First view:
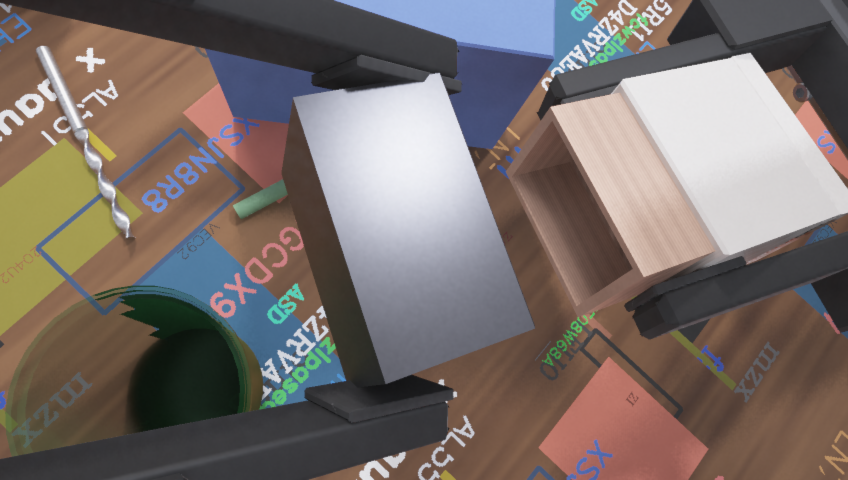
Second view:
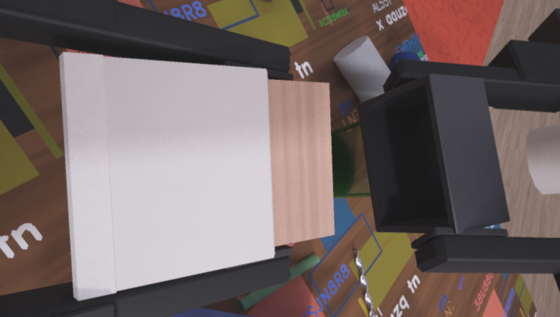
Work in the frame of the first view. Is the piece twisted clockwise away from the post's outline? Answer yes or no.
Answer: Yes

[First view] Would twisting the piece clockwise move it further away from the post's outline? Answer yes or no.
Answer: Yes

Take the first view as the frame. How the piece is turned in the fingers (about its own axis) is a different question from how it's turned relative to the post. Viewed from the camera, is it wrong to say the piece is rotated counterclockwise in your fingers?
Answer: No

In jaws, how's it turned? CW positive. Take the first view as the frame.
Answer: -17°

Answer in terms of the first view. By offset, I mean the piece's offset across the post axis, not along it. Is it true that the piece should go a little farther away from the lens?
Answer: Yes

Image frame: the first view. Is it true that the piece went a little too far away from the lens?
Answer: No

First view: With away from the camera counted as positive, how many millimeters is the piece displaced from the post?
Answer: -7.2 mm

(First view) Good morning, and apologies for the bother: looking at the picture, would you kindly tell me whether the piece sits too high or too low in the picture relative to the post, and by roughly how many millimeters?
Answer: Too high, by 4.3 mm

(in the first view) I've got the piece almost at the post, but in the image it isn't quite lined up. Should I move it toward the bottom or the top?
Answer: bottom
